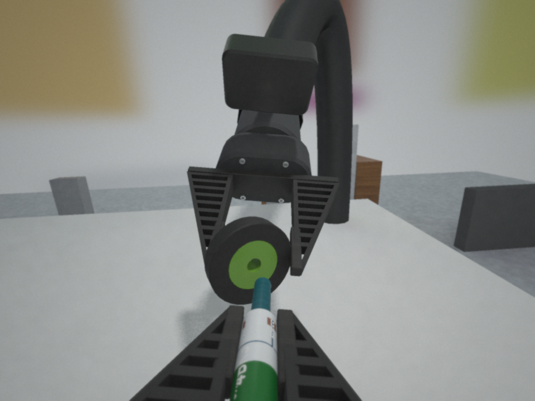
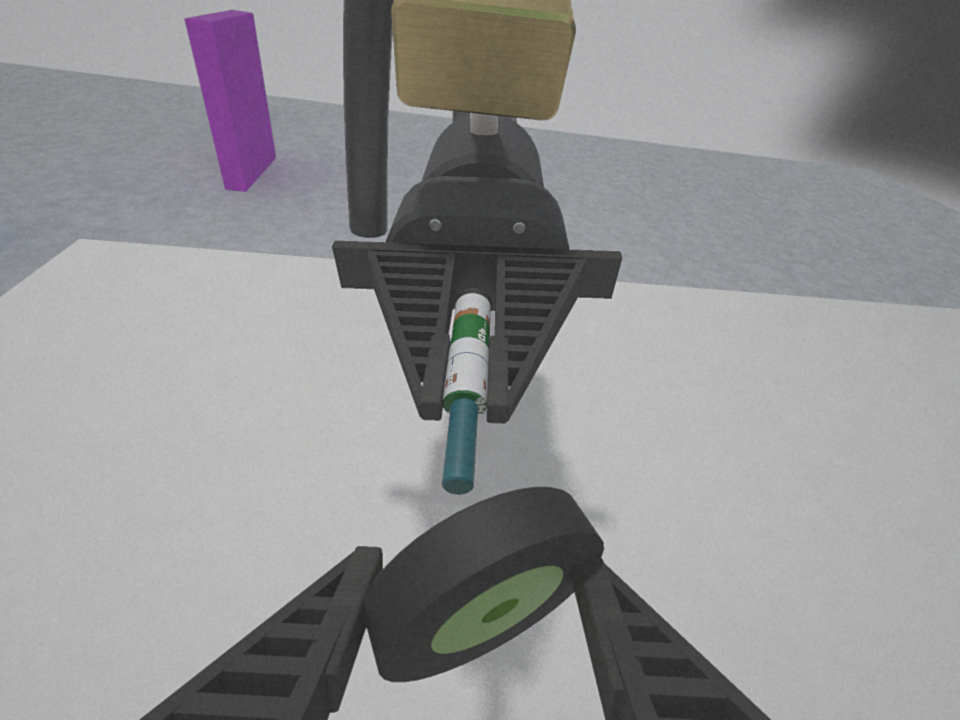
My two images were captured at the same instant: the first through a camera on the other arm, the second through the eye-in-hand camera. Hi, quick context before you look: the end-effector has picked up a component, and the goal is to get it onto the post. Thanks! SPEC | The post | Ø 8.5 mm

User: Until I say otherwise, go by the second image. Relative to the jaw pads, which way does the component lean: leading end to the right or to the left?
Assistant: Left
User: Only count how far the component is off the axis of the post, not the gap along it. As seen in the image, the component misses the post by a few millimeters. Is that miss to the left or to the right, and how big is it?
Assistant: To the right, 6 mm
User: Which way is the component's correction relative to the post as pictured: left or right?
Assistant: Left
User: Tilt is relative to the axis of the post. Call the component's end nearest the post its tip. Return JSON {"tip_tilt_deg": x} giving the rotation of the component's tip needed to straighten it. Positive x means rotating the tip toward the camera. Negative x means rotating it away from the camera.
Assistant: {"tip_tilt_deg": 1.6}
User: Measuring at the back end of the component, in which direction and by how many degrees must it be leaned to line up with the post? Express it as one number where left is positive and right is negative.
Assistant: +28.0°
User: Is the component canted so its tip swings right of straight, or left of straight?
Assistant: Left
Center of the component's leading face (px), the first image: [254, 265]
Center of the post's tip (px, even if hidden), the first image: [262, 284]
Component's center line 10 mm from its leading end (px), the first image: [247, 257]
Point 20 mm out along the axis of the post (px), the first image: [264, 265]
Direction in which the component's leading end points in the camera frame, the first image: [0.45, 0.25, -0.86]
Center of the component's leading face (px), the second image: [476, 560]
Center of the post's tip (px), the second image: [457, 487]
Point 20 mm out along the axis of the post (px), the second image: [450, 565]
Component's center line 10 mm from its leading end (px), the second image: [496, 602]
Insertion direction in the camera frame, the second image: [0.04, -0.68, 0.73]
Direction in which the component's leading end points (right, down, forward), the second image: [-0.43, -0.61, 0.66]
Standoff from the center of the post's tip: 19 mm
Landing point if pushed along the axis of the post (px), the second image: [480, 488]
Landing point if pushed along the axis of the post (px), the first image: [251, 283]
